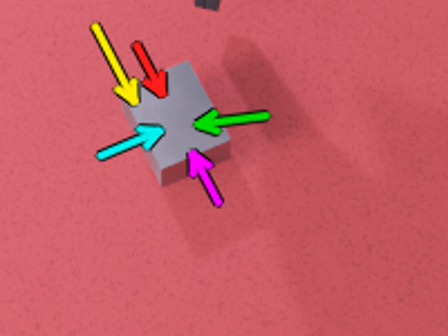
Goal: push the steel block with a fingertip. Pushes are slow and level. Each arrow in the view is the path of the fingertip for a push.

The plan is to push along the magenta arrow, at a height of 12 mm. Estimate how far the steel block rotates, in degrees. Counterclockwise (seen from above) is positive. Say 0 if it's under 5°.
0
